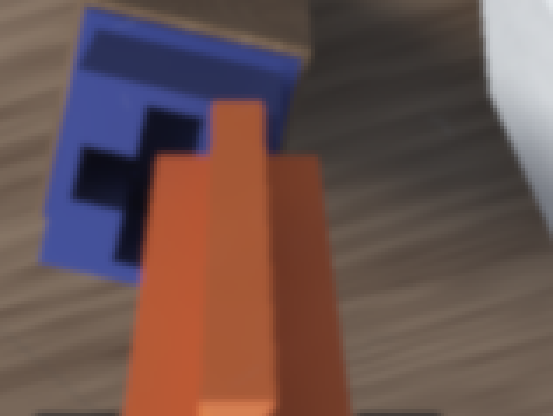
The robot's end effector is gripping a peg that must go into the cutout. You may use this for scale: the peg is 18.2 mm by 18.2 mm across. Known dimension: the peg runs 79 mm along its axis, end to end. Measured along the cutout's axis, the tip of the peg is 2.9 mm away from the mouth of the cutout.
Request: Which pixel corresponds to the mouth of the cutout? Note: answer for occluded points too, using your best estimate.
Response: (157, 191)
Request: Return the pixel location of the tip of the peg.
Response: (238, 176)
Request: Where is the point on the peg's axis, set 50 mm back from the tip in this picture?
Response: (238, 358)
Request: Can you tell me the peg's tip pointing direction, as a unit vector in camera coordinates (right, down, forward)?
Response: [0.00, -0.44, 0.90]
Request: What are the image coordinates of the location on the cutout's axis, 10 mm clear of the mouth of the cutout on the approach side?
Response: (152, 216)
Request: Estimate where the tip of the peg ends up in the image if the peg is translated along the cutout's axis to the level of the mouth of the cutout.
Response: (238, 169)
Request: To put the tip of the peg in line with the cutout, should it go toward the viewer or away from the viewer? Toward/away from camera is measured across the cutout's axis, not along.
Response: away
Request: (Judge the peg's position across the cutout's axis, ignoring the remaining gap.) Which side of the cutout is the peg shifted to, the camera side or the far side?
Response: The camera side, 4.1 mm.
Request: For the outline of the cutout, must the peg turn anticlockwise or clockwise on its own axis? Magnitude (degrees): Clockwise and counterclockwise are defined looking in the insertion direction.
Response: clockwise, 13.3 deg
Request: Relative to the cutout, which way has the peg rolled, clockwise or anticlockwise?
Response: anticlockwise
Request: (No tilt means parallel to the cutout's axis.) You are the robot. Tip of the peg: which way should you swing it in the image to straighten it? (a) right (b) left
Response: a
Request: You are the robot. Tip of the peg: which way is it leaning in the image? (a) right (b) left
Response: b
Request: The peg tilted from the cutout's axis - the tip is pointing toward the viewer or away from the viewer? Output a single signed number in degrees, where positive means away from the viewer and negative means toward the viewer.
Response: -2.5
